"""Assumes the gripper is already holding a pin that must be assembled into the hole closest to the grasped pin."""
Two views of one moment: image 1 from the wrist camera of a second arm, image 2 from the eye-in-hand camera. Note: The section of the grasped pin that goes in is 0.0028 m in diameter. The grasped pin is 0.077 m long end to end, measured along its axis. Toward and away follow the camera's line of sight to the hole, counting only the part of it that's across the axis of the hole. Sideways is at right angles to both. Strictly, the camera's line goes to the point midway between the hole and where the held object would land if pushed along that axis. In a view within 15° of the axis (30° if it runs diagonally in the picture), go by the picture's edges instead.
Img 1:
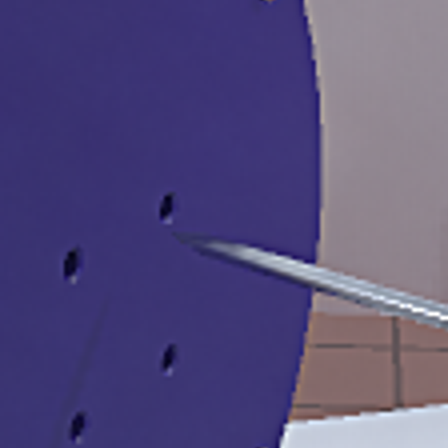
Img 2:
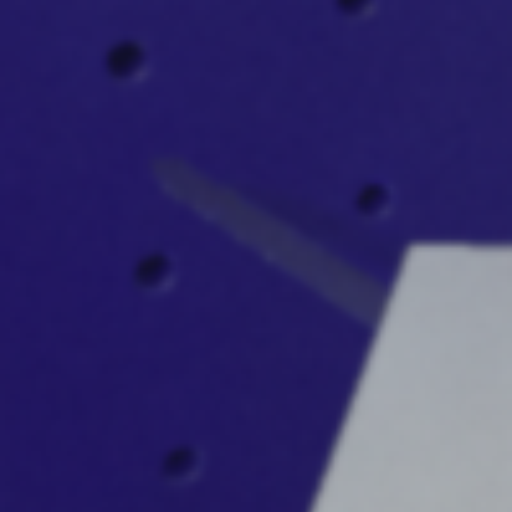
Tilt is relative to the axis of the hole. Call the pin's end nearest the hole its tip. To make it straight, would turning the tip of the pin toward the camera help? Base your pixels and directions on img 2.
Yes
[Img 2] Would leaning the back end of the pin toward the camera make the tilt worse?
Yes
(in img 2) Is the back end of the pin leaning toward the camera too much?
Yes
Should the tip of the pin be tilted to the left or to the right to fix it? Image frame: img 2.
The tip should be tilted to the right.
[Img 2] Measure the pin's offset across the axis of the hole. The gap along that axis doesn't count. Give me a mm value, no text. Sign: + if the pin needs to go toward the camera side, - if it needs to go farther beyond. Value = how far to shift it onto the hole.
6.8
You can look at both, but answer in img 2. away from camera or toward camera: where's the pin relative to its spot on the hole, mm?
away from camera, 6.8 mm
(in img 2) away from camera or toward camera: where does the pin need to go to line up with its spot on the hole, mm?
toward camera, 6.8 mm
